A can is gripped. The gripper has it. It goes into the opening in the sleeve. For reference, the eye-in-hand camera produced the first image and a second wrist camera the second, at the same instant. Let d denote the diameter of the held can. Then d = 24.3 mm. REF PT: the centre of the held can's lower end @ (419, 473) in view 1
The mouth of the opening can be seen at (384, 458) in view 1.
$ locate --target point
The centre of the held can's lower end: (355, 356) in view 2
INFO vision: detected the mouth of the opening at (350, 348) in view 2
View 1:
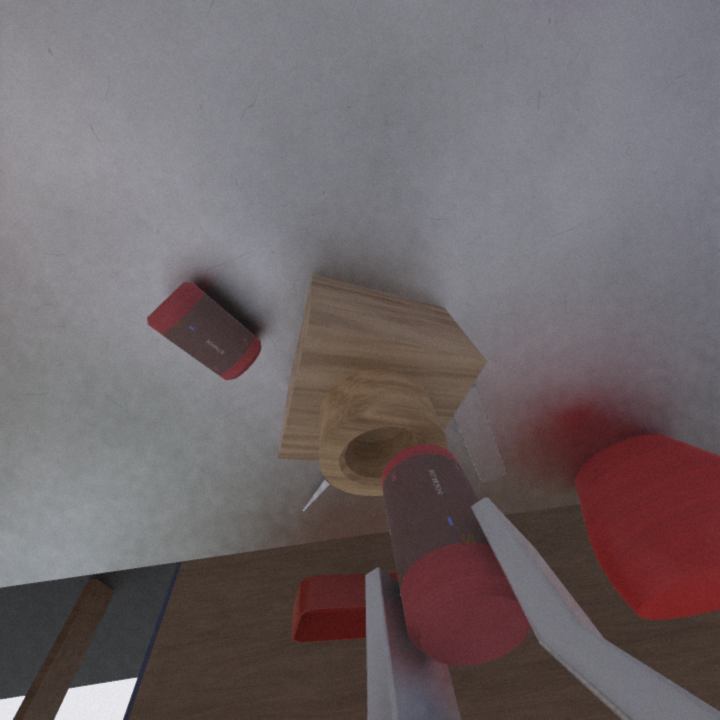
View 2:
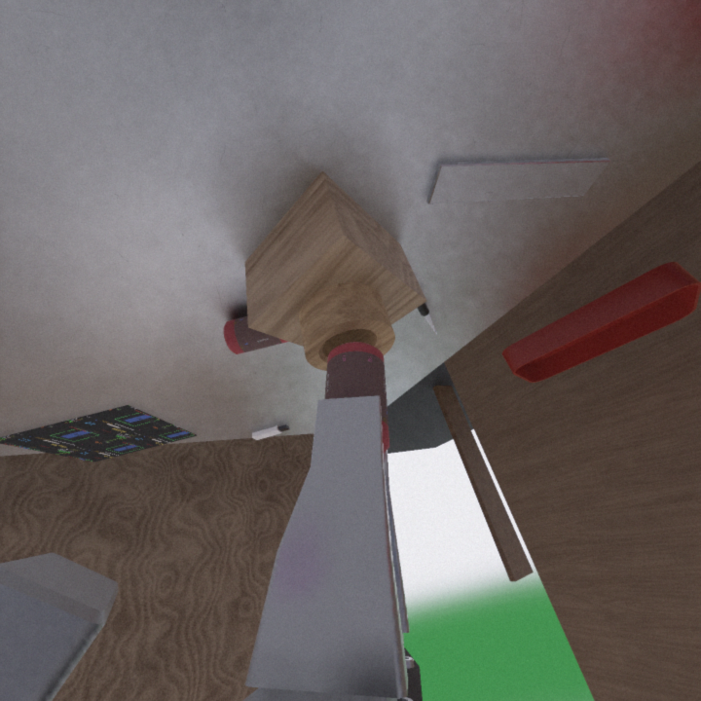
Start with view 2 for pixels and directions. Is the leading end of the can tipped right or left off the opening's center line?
Right
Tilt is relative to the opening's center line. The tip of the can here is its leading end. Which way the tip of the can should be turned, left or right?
It should be turned to the left.
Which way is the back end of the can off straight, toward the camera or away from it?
Toward the camera, by 7.0°.
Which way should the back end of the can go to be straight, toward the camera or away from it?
Away from the camera, by 7.0°.
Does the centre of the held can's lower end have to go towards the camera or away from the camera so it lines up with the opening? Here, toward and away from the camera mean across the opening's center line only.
Away
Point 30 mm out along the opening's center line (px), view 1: (403, 553)
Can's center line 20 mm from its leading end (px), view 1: (439, 529)
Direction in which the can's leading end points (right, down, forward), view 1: [-0.06, -0.35, 0.94]
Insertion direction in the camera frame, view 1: [-0.11, -0.56, 0.82]
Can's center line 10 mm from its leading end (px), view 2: (355, 375)
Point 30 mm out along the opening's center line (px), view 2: (365, 406)
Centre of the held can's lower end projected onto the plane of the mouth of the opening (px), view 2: (350, 336)
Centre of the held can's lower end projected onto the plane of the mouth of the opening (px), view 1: (411, 446)
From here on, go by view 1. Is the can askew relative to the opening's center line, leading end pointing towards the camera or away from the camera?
Away
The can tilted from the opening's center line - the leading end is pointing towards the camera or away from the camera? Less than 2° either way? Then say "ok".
Away
